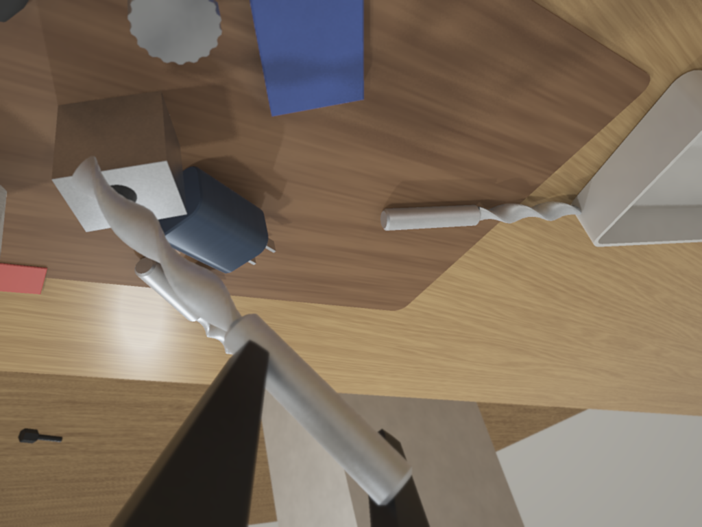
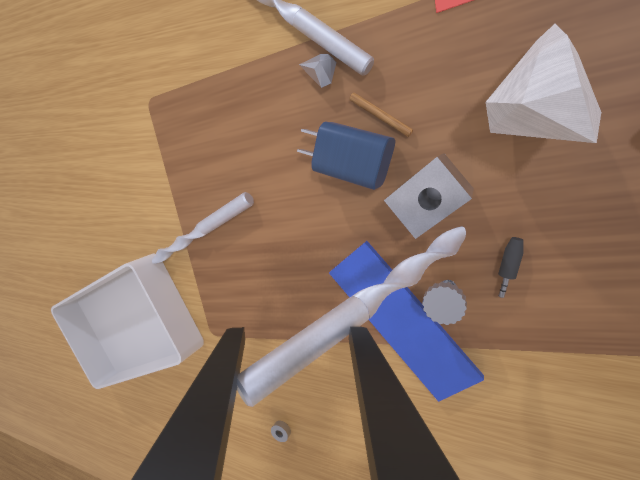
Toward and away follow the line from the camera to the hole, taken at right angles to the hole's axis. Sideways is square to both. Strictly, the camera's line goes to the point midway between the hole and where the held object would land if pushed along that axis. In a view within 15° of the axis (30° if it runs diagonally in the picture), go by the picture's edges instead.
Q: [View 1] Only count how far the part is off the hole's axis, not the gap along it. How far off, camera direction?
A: 20.6 mm too close to the camera.

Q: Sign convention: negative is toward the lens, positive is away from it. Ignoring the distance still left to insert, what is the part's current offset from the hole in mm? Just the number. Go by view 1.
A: -20.6

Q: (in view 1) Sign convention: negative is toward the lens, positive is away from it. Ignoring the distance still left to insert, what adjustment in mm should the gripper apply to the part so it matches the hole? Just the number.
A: 20.6

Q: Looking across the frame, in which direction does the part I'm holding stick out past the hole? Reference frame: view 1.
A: To the left.

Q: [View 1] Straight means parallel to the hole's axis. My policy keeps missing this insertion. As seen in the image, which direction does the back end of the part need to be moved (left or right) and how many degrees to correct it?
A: Left, 33.4 degrees
